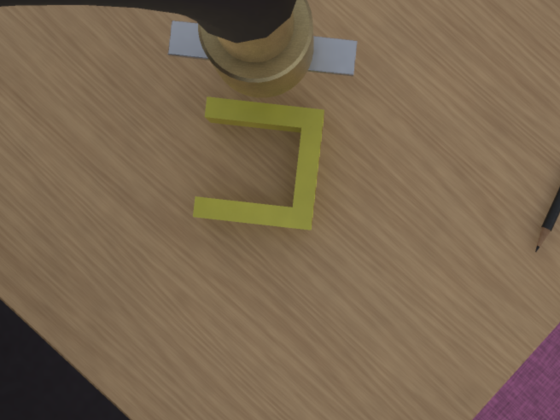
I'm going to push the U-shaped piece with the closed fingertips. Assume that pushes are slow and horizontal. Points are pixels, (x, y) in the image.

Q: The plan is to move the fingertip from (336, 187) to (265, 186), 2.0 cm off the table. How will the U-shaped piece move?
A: It slides, and turns clockwise by about 20° (seen from above).
